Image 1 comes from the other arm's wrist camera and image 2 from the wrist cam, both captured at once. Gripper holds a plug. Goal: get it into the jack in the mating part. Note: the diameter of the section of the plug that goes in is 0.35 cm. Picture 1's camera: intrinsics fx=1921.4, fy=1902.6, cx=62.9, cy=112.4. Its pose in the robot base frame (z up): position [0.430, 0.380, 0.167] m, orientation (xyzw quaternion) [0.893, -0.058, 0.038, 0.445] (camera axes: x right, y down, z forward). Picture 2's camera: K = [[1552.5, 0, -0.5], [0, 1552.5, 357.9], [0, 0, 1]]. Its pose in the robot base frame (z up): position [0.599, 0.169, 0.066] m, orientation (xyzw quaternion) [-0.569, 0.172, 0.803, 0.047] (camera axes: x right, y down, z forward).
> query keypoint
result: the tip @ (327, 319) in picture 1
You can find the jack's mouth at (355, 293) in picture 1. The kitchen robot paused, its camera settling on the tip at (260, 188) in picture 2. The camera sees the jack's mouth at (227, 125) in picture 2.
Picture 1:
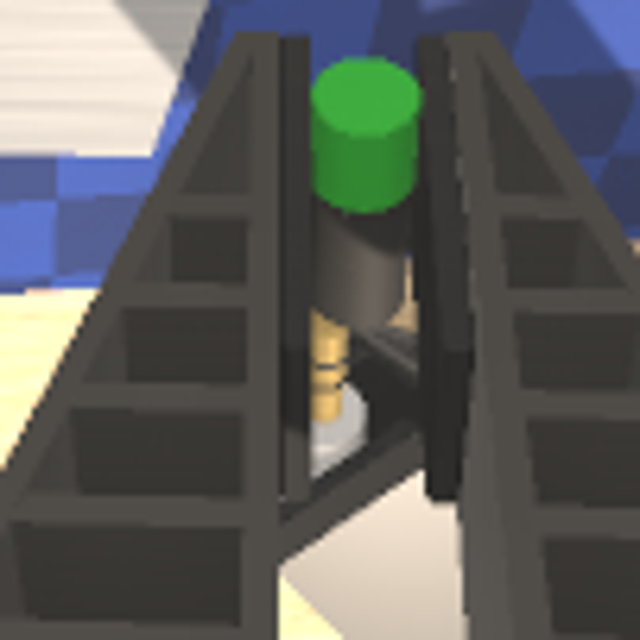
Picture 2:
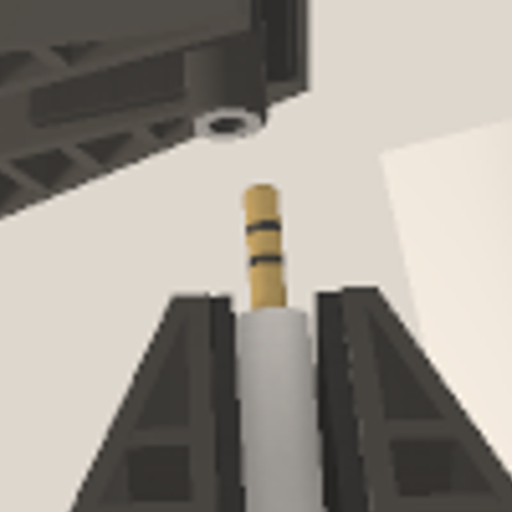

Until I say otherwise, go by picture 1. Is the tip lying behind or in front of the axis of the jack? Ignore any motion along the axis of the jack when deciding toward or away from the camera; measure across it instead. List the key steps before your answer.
Picture 1: tip at (327, 319), jack at (355, 293)
Picture 2: tip at (260, 188), jack at (227, 125)
Let g be the gap along the axis, d the offset away from picture 1's camera, and s the offset to the right in picture 1
s ≈ -2.3 mm
In picture 1 it looks 2.5 mm out along the axis: 0.62 g - 0.78 d - 0.01 s = 2.5
In picture 2 it looks 6.6 mm out along the axis: 0.91 g - 0.18 d - 0.38 s = 6.6
Solving: g = 6.7 mm, d = 2.2 mm
Answer: behind

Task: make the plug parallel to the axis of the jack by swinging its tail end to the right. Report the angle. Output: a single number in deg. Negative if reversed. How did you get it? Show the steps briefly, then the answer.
Tip at (327, 319)
20 mm back along its center line: (321, 446)
If it were straight, that would be at (323, 448)
The difference has a component of 1.5 px to the left
At about 10.68 px/mm, that's 1.5 / 10.68 = 0.1 mm
Its tail end leans asin(0.1 / 20) = 0° that way
Answer: 0
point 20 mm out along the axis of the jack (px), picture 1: (349, 429)
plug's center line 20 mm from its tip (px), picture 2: (274, 378)
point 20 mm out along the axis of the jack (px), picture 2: (236, 311)
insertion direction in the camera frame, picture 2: [0.00, -0.96, 0.29]
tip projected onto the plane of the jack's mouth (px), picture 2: (257, 127)
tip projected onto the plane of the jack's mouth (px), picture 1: (329, 271)

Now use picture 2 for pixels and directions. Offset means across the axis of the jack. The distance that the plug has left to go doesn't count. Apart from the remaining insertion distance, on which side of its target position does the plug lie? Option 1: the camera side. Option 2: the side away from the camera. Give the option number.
2

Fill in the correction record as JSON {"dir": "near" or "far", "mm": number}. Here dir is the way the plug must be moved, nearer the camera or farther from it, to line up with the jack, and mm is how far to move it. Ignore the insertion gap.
{"dir": "near", "mm": 1.2}
